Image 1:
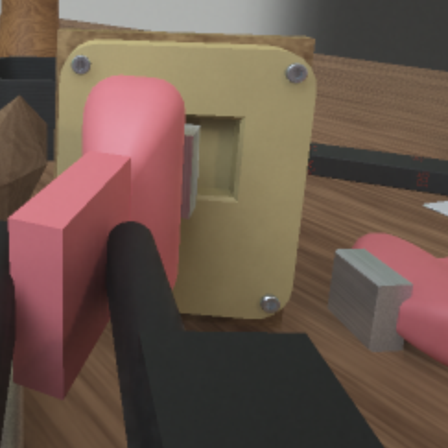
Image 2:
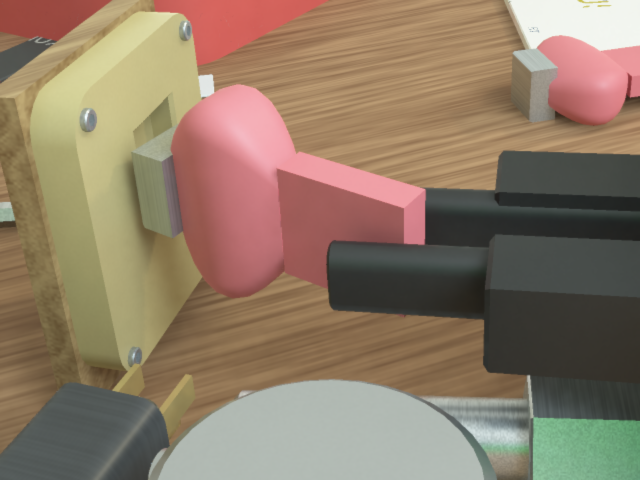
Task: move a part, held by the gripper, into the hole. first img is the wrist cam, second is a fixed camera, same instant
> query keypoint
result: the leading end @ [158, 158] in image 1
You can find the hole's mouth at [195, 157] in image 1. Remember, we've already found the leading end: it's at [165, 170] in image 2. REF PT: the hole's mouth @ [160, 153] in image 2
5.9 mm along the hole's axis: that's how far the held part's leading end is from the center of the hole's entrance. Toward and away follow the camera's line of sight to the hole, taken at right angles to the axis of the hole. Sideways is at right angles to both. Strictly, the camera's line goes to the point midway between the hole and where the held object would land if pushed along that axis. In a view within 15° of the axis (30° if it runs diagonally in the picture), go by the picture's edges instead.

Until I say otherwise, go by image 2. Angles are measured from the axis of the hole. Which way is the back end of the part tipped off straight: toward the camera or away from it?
The back end is tipped toward the camera.

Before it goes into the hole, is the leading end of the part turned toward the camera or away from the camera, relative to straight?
away

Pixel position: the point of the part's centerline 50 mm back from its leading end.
[341, 230]

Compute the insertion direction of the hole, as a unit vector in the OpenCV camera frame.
[-0.96, -0.10, 0.27]

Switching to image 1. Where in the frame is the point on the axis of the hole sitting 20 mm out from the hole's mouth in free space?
[208, 186]

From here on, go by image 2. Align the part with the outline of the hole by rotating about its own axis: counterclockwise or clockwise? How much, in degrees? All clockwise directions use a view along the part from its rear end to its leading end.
Clockwise, 1°

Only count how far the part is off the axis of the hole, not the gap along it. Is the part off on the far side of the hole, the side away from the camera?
No

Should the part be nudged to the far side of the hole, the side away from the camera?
Yes

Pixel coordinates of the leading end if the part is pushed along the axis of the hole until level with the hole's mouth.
[142, 168]

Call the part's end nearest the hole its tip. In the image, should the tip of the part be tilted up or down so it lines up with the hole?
down

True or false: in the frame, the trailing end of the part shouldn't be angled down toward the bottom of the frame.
True

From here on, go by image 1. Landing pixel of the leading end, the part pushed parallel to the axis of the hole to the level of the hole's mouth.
[156, 151]
